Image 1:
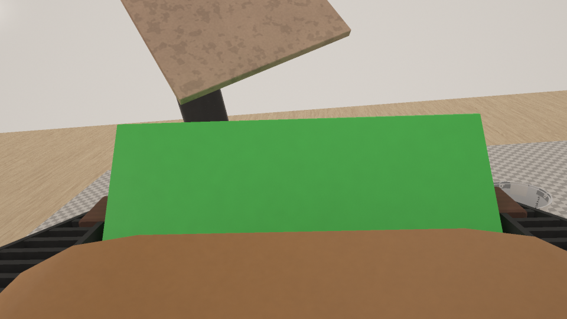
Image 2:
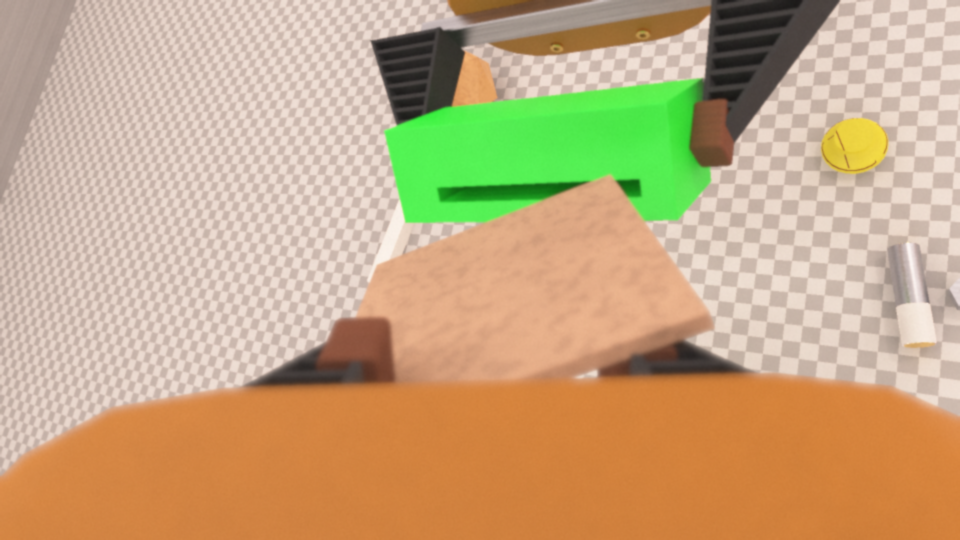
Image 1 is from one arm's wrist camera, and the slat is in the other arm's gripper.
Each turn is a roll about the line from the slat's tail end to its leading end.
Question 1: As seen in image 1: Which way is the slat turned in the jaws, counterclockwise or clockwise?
Clockwise
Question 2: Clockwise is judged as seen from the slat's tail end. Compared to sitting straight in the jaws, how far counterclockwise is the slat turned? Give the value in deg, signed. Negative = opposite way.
20.0
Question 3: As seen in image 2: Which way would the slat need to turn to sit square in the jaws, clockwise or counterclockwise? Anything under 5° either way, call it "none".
Clockwise
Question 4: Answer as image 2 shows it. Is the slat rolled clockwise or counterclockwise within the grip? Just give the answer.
Counterclockwise
